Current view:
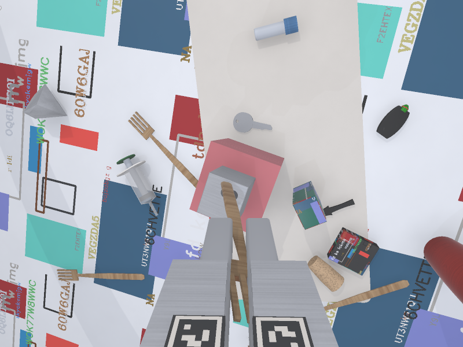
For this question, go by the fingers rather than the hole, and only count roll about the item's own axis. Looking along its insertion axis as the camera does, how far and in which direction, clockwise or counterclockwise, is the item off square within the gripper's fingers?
It's 14.5° clockwise off square in the fingers.
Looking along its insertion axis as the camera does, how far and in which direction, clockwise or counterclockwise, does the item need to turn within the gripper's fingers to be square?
It needs to turn 14.5° counterclockwise in the fingers.
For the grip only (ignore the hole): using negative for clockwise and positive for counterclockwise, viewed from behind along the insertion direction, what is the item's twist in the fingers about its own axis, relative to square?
-14.5°
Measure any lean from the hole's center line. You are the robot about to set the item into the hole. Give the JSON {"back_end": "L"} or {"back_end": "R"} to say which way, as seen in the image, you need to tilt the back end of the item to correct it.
{"back_end": "L"}
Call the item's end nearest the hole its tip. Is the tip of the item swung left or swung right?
It's swung left.
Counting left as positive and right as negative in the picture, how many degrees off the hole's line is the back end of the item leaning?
-17.6°
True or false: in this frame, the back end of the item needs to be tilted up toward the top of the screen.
True
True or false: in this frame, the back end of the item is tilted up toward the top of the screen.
False
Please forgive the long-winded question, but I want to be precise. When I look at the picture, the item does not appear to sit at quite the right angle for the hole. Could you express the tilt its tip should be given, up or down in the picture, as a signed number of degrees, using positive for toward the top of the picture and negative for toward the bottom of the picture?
-8.5°
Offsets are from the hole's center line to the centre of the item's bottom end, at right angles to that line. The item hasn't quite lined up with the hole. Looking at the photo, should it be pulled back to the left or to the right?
It should be pulled back to the right.
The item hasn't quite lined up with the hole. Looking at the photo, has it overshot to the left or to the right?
It has overshot to the left.
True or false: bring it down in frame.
True
